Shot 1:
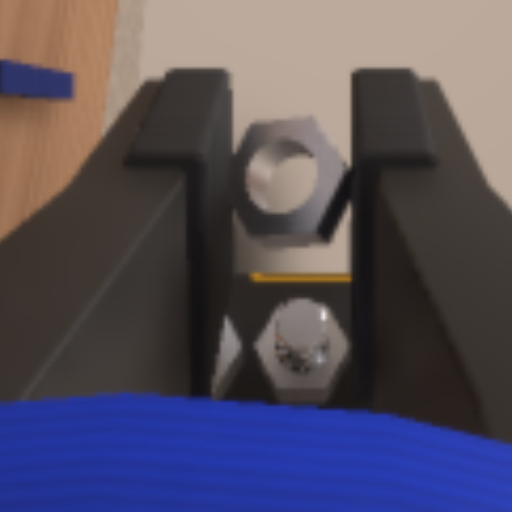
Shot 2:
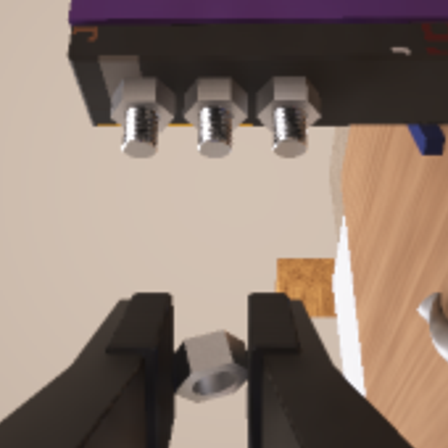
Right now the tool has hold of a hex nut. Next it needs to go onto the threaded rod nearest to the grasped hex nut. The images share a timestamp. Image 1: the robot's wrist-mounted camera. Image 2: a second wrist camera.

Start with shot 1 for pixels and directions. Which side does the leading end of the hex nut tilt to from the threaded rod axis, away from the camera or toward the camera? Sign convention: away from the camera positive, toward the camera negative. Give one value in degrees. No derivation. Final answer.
11.6
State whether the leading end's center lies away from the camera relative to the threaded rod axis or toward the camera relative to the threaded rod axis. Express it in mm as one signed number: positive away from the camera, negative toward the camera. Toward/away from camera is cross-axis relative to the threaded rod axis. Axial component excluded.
-2.3
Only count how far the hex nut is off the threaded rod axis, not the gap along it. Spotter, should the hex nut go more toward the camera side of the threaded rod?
No
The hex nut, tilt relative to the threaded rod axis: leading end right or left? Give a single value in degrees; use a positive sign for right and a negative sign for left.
15.8
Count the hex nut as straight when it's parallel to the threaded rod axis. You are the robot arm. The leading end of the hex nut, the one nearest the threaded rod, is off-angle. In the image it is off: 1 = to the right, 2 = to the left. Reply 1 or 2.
1
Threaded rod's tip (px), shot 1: (300, 323)
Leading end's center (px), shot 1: (298, 191)
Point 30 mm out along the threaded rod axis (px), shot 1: (295, 232)
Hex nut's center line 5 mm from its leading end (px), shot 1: (286, 179)
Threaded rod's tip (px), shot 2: (214, 149)
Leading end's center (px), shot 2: (205, 350)
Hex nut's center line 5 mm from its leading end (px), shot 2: (212, 374)
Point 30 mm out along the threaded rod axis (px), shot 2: (212, 276)
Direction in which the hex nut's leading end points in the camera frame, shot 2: [-0.26, -0.72, 0.64]
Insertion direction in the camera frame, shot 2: [0.00, -0.88, 0.48]
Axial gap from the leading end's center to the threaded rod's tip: 45.5 mm
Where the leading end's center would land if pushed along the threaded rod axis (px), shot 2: (210, 144)
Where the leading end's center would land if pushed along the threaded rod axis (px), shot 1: (306, 338)
